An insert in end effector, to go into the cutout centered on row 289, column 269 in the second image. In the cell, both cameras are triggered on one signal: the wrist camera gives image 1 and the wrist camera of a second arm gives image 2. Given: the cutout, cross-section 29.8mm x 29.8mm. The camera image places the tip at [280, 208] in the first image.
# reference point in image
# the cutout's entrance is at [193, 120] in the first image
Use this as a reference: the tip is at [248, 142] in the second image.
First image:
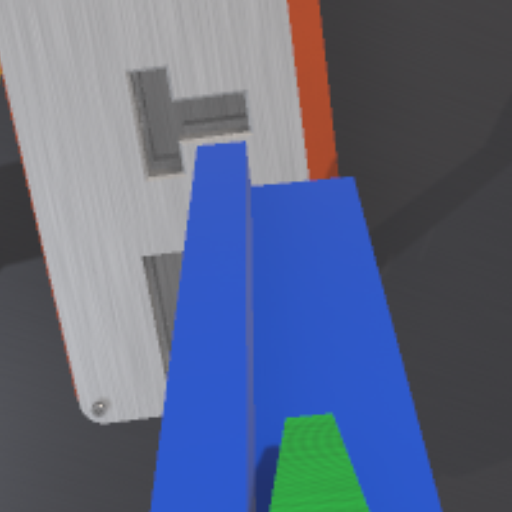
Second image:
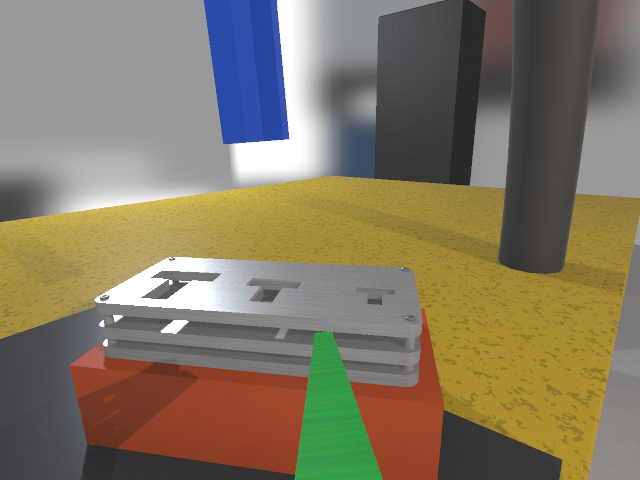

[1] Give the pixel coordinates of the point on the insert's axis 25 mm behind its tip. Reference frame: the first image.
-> [285, 266]

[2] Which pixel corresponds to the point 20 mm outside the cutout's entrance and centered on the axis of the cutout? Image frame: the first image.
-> [188, 141]

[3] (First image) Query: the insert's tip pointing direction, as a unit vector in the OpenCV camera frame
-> [-0.05, -0.41, 0.91]

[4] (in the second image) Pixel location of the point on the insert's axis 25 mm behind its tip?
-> [241, 82]

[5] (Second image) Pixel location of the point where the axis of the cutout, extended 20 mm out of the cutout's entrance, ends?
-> [267, 256]

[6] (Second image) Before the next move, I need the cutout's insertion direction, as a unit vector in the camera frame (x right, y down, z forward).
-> [0.01, 0.96, 0.27]

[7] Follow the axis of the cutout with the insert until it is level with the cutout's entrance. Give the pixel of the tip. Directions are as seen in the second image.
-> [259, 307]

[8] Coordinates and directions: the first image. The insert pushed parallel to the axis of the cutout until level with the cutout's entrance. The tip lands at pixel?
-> [272, 103]

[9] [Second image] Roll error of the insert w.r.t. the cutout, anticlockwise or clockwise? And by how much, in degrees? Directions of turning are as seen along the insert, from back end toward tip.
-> 2 degrees clockwise

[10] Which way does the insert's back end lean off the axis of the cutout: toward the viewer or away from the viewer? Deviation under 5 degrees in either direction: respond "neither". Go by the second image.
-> neither

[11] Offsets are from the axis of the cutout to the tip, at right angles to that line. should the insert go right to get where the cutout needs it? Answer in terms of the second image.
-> yes

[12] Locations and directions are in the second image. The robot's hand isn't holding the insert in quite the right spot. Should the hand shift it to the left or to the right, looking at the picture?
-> It should shift it to the right.

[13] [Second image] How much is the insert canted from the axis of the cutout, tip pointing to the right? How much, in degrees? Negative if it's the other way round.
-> 3

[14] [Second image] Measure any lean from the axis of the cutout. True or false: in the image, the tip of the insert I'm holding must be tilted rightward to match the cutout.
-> False

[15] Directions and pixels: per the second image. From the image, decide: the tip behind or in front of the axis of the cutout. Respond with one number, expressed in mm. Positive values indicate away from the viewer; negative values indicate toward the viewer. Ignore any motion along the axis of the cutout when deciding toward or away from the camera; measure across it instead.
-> -21

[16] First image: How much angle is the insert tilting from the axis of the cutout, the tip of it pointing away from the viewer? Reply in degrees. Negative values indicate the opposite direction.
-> -3

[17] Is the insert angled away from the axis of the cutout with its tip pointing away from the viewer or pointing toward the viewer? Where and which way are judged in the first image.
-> toward
